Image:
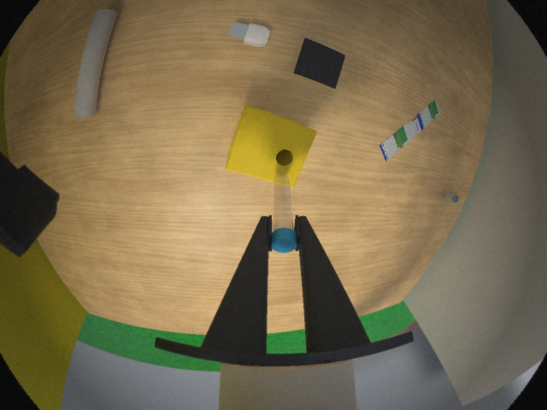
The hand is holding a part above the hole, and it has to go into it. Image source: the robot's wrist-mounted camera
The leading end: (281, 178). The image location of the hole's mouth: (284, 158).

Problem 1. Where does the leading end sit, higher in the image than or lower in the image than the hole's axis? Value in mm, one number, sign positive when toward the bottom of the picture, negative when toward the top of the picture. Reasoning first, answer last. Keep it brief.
Leading end at (281, 178), hole at (284, 158)
Gap along the axis ≈ 8.5 mm
Pushed straight in, it lands at (279, 175)
Its miss has a component of 16.9 px toward the bottom of the picture
Scale that way ≈ 1.05 px/mm
Offset = 16.9 / 1.05 = 16.1 mm
Answer: 16.1
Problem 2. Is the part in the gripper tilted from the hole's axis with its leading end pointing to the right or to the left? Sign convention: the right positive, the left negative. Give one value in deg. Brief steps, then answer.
Leading end at (281, 178)
50 mm back along its center line: (283, 222)
If it were straight, that would be at (296, 207)
The difference has a component of 11.7 px to the left
At about 1.47 px/mm, that's 11.7 / 1.47 = 8.0 mm
Its rear end leans asin(8.0 / 50) = 9° that way, so its leading end points to the right
Answer: 9
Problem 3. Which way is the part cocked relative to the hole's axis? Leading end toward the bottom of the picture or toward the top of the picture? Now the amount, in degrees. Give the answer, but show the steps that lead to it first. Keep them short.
Leading end at (281, 178)
50 mm back along its center line: (283, 222)
If it were straight, that would be at (296, 207)
The difference has a component of 16.0 px toward the bottom of the picture
At about 1.27 px/mm, that's 16.0 / 1.27 = 12.6 mm
Its rear end leans asin(12.6 / 50) = 15° that way, so its leading end points toward the top of the picture
Answer: 15° up
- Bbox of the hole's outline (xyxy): [276, 149, 292, 166]
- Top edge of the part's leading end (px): (281, 173)
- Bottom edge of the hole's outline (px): (284, 166)
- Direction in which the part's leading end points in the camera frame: [0.00, -0.70, 0.72]
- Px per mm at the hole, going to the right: 1.1
